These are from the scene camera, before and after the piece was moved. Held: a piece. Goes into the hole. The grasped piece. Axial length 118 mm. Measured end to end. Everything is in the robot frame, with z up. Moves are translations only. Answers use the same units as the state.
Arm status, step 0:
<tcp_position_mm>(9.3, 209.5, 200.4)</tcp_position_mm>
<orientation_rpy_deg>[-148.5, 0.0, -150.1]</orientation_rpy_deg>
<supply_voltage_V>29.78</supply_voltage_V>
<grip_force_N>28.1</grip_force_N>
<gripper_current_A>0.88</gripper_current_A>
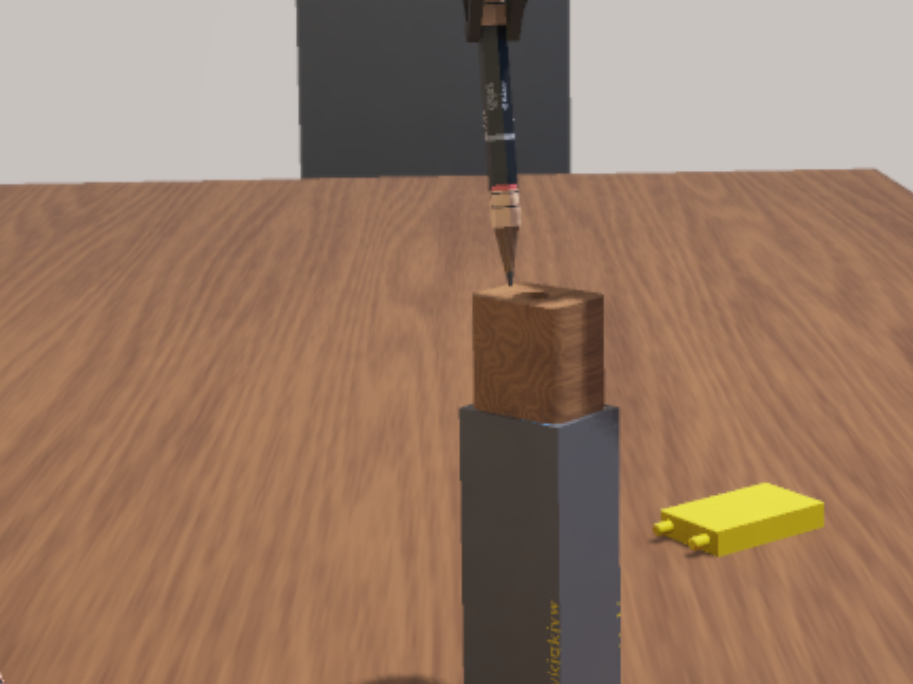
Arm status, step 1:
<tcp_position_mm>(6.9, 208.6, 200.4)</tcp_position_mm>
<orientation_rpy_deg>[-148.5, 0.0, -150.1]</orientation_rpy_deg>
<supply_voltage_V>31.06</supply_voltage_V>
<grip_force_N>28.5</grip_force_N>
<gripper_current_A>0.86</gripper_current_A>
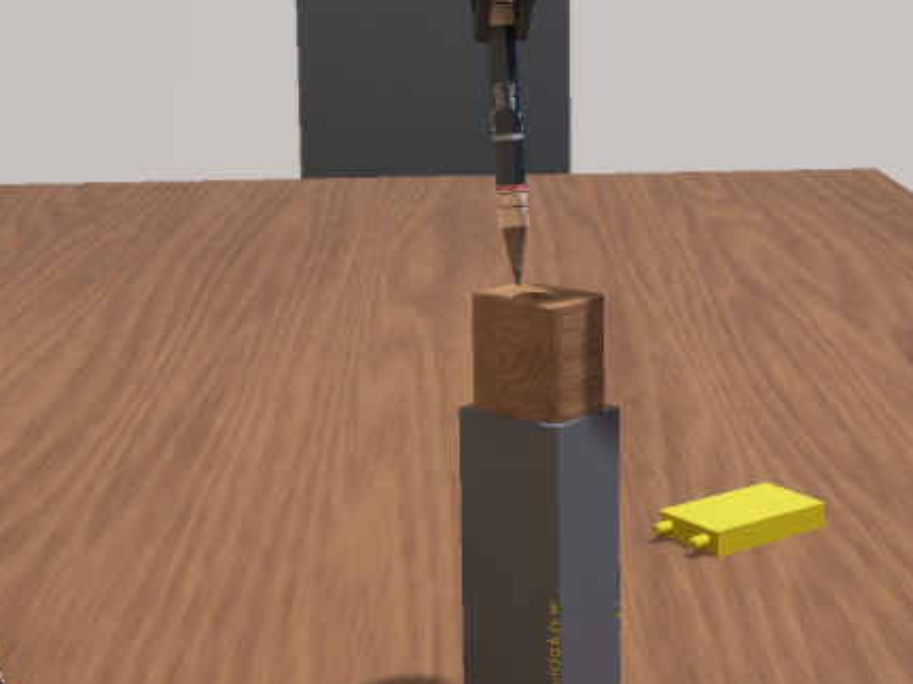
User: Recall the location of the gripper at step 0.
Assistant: (9.3, 209.5, 200.4)
